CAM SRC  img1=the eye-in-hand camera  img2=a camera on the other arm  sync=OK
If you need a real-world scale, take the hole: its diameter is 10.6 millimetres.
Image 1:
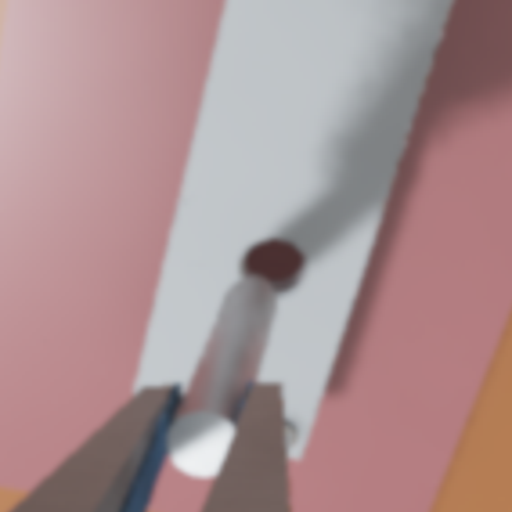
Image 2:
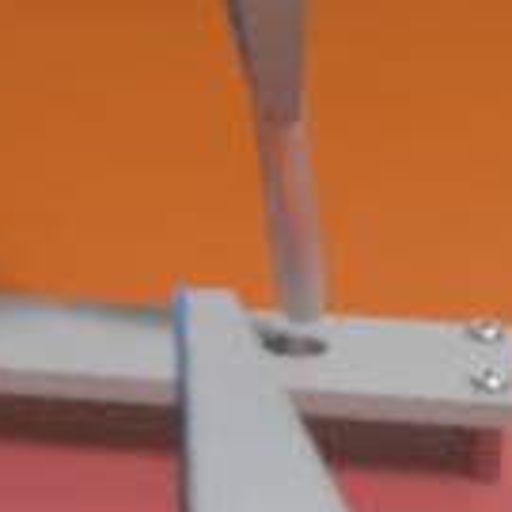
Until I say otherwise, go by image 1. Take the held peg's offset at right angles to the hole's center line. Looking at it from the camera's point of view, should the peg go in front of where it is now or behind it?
front
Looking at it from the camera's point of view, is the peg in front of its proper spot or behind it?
behind
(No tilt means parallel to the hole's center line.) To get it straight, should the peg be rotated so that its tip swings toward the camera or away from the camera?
Toward the camera
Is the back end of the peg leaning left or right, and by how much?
Left, 6°
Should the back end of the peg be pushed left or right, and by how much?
Right, 6°
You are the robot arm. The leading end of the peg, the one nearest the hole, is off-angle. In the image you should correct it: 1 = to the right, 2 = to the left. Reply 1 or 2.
2
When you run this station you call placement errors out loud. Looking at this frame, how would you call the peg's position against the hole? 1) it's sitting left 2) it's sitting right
1
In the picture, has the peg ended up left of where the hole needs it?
Yes
